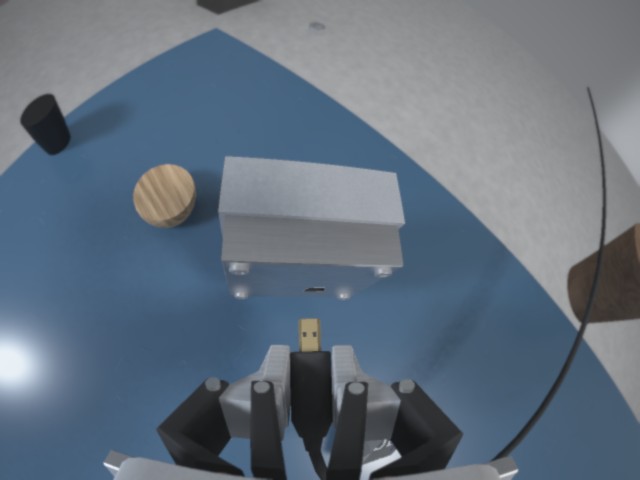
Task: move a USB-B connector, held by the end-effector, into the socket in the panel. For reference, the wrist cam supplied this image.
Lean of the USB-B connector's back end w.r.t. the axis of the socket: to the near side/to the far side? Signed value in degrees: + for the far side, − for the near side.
1
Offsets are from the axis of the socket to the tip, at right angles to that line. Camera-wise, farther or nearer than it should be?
Nearer
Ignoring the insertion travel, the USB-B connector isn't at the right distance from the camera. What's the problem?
It's too close to the camera.
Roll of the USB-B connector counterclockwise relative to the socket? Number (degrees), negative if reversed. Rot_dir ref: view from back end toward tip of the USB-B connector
14
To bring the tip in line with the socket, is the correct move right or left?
right
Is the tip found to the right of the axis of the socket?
no
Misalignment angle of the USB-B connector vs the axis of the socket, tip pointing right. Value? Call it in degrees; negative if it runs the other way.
1
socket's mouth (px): (315, 289)
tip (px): (309, 319)
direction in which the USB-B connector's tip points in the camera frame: [-0.03, -0.94, 0.34]
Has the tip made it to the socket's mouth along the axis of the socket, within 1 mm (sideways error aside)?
no
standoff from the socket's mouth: 14.9 mm
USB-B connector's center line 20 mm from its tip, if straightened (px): (311, 373)
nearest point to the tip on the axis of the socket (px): (316, 323)
